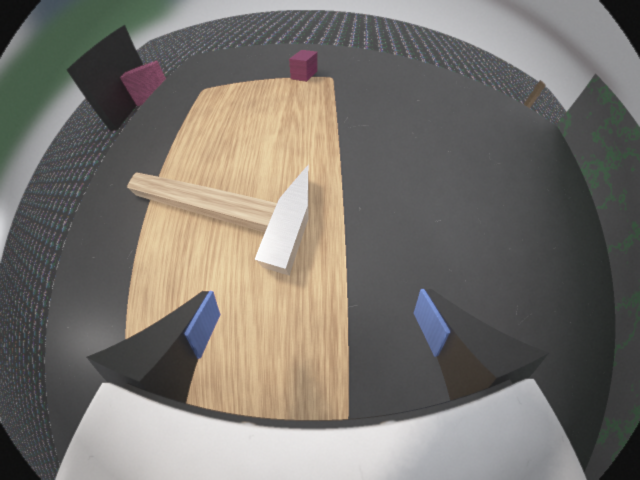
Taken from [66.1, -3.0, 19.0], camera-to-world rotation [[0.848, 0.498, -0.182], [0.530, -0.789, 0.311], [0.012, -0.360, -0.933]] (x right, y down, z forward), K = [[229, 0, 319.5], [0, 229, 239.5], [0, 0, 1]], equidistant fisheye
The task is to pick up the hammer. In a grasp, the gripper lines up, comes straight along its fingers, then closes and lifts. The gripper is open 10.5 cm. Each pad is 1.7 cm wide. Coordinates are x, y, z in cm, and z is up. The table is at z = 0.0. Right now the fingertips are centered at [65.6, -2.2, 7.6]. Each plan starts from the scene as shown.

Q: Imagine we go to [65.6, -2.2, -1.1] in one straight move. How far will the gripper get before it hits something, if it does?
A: About 7.0 cm

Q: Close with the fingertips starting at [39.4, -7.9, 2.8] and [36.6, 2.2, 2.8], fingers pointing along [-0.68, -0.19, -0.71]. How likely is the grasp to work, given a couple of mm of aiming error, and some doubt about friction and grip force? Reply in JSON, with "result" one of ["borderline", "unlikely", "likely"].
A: {"result": "unlikely"}

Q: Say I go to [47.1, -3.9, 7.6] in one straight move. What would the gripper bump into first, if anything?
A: Nothing

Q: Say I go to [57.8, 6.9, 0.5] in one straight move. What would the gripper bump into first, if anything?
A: The hammer

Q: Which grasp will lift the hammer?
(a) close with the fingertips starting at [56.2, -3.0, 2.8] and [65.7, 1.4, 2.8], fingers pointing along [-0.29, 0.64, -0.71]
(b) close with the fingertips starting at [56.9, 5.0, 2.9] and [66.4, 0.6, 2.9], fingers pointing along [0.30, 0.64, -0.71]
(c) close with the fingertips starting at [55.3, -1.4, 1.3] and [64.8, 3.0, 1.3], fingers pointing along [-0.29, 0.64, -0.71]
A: (c)

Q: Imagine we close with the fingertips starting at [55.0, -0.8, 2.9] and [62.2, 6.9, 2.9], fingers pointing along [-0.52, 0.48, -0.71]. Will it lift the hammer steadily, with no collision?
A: No.

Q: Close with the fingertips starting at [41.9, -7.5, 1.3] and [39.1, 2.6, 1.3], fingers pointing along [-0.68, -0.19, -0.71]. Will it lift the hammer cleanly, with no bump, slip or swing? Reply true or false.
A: false

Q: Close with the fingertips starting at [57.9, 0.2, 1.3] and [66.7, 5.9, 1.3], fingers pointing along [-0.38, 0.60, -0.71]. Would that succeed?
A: Yes

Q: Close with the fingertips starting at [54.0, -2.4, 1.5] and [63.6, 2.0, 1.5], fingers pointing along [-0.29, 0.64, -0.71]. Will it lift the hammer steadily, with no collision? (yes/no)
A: yes

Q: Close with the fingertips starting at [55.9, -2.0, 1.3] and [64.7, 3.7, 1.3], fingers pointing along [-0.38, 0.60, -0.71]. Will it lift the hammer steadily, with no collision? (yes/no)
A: yes

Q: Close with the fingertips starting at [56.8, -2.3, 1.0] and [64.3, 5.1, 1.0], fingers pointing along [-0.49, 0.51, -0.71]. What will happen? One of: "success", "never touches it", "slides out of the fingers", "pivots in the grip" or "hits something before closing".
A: success
